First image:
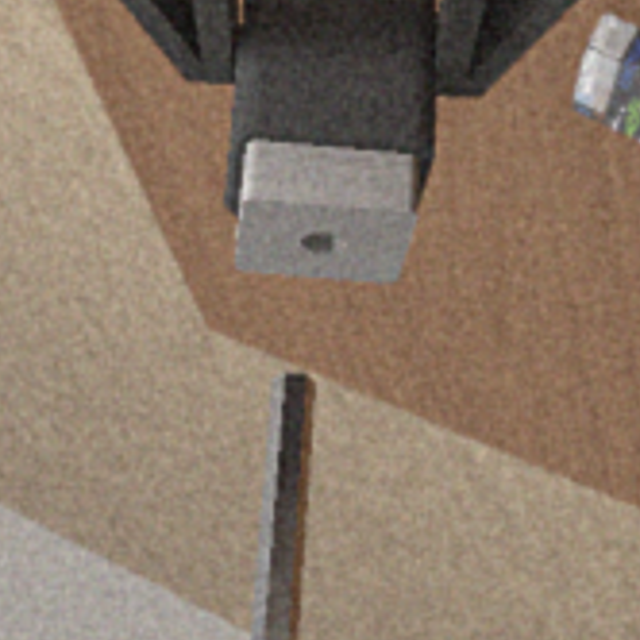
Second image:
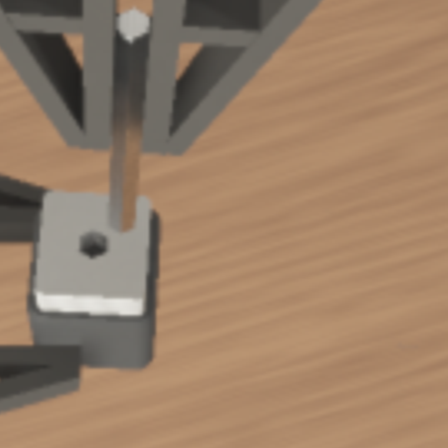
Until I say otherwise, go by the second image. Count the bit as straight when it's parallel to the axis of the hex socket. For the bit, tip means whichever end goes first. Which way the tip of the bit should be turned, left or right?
It should be turned to the right.
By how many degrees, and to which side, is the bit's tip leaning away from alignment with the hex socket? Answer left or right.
2 degrees, left
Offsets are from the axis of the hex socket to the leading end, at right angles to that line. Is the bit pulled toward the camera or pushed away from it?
pulled
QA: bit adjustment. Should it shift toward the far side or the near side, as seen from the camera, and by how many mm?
Far side, 1.9 mm
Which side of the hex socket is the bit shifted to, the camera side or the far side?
The camera side, 1.9 mm.
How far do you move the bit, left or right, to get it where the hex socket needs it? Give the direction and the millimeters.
3.7 mm left
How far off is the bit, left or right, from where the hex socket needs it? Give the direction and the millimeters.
3.7 mm right
